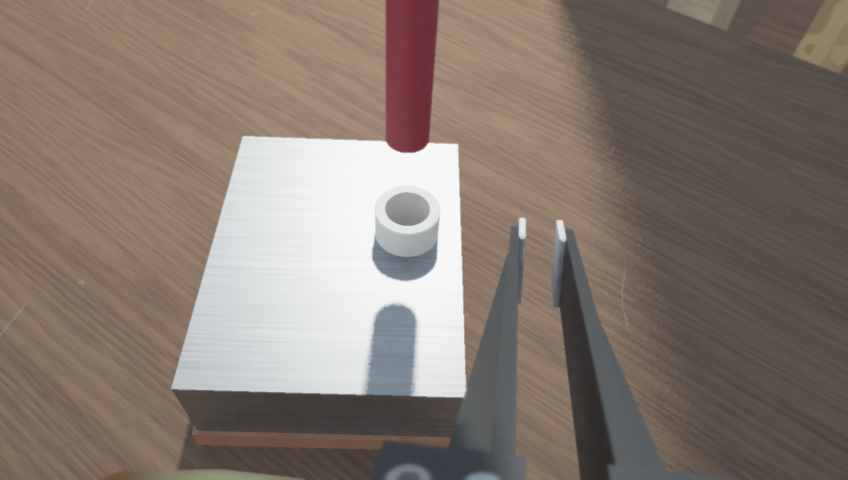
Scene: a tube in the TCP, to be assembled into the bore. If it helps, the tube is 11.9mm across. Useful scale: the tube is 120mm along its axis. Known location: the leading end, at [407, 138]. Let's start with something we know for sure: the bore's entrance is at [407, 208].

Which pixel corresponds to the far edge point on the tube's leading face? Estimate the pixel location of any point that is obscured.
[407, 124]

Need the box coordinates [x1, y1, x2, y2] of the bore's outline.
[384, 192, 430, 226]

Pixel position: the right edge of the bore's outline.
[430, 209]

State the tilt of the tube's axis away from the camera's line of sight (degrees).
49°

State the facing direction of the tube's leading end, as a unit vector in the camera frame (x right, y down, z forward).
[-0.05, 0.64, 0.77]

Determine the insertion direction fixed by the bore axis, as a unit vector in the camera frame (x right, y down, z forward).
[-0.04, 0.62, 0.78]

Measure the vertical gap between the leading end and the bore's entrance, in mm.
26.8 mm

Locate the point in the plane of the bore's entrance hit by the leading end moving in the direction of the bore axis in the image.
[405, 205]

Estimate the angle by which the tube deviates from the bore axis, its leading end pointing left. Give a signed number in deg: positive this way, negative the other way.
0

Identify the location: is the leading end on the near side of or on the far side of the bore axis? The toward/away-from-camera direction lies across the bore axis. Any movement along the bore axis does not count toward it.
Far side

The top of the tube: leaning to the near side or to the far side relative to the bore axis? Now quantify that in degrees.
Far side, 1°

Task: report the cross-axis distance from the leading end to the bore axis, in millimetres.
1.6 mm
